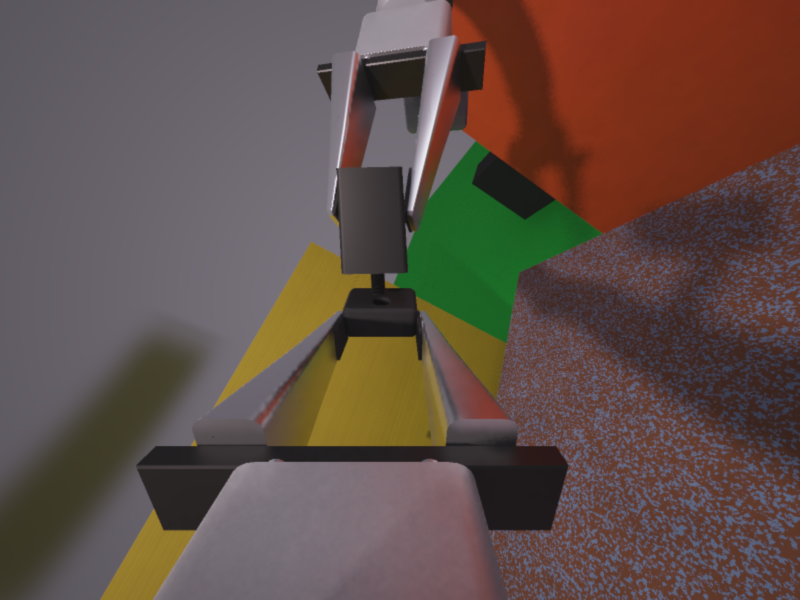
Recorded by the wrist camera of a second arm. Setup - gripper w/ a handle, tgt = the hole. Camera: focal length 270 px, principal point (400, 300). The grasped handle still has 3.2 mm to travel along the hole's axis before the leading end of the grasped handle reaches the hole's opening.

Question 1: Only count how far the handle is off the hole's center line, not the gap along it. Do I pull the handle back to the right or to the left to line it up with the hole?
right
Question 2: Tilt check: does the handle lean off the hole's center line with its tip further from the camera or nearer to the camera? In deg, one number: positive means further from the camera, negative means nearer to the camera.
-6
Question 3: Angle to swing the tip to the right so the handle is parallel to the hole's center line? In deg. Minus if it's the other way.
-1
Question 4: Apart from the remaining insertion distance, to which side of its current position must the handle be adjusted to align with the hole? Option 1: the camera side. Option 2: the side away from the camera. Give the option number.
1
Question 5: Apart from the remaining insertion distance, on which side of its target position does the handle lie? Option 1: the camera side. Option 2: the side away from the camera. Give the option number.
2
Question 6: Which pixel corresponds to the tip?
(378, 293)
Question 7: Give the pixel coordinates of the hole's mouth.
(381, 301)
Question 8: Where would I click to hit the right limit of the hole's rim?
(390, 300)
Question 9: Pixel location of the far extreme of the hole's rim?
(381, 297)
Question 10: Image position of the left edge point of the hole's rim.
(373, 301)
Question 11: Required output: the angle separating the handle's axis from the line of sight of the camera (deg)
69
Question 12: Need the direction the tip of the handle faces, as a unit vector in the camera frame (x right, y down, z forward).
[0.02, 0.92, 0.38]
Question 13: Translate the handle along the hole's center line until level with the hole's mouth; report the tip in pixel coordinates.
(378, 298)
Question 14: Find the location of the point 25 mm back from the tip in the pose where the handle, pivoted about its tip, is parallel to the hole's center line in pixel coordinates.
(376, 249)
